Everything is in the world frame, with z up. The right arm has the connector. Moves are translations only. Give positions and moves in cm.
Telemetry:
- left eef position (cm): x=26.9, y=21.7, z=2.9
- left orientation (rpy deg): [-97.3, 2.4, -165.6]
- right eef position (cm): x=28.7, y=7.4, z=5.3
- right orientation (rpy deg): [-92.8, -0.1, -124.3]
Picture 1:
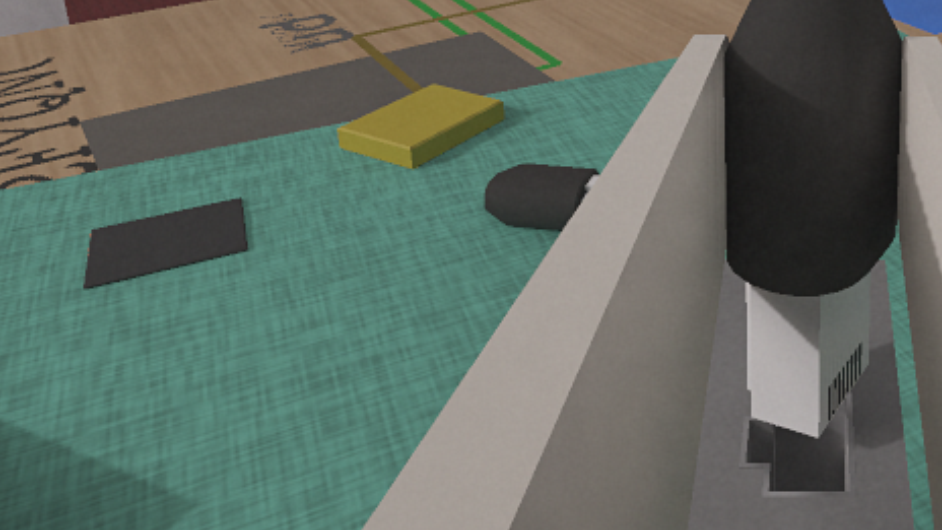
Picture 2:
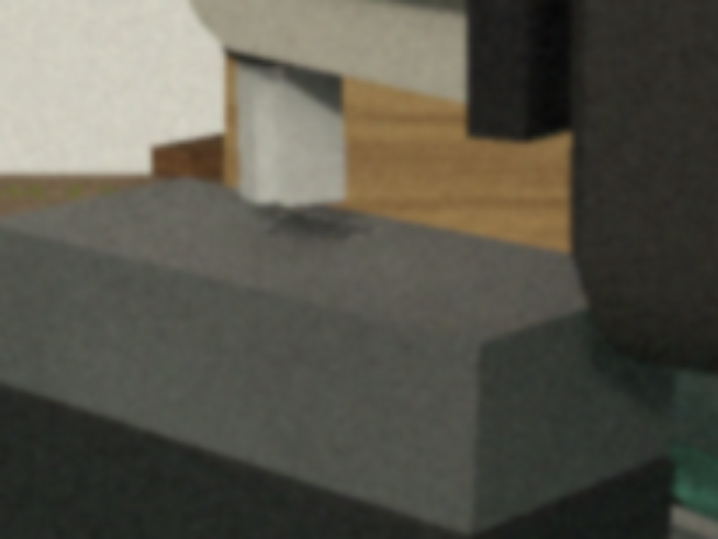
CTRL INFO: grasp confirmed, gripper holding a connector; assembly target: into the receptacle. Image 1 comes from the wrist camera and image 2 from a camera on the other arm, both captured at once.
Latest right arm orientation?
[-92.8, -0.1, -124.3]

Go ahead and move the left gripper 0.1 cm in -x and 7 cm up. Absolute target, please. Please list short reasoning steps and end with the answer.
Now at x=26.9, y=21.7, z=2.9
Move by x=-0.1, y=0.0, z=7.0
x: 26.9 - 0.1 = 26.8
y: 21.7 + 0.0 = 21.7
z: 2.9 + 7.0 = 9.9
Answer: x=26.8, y=21.7, z=9.9

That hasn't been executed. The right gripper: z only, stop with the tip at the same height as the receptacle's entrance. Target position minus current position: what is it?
x=0.0, y=0.0, z=-0.3
